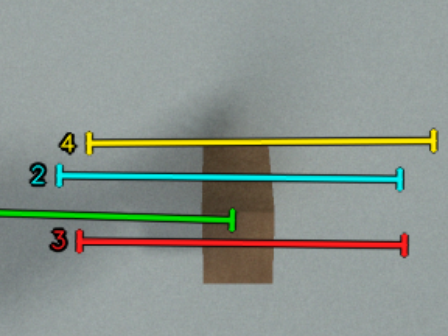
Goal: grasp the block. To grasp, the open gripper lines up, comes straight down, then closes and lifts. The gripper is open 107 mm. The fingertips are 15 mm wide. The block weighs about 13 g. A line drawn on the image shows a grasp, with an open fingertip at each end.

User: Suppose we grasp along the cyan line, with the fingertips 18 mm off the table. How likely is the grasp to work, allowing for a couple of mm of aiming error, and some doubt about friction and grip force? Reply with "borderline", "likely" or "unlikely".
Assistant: likely
